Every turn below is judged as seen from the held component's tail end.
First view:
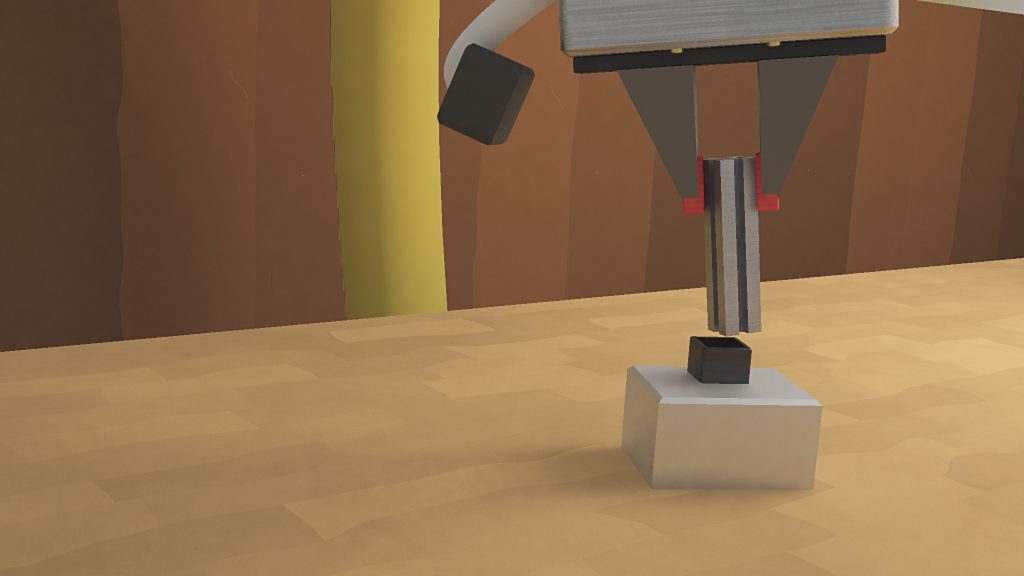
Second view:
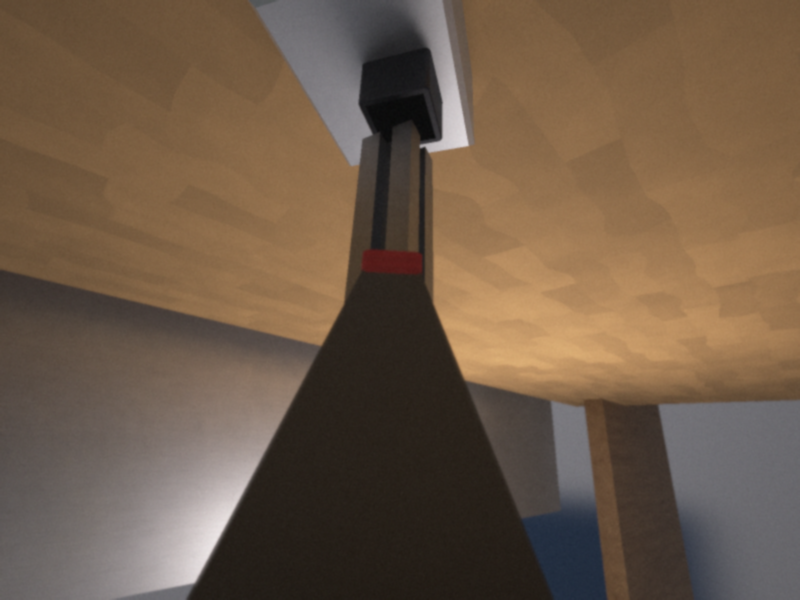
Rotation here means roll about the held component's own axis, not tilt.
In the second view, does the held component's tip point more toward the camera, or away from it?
away
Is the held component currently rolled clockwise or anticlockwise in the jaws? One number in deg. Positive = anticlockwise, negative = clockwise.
28
